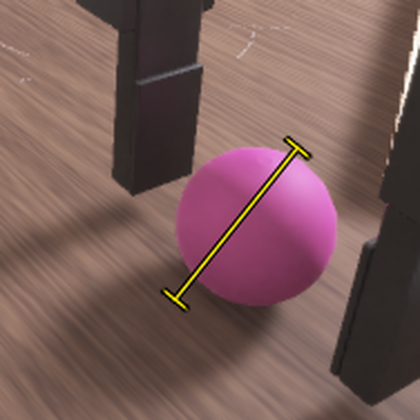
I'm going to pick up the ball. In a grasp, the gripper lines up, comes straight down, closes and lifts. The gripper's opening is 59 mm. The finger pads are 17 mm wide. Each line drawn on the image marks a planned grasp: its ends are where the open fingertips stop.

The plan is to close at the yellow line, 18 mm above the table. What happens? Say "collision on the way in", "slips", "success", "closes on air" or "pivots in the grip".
success
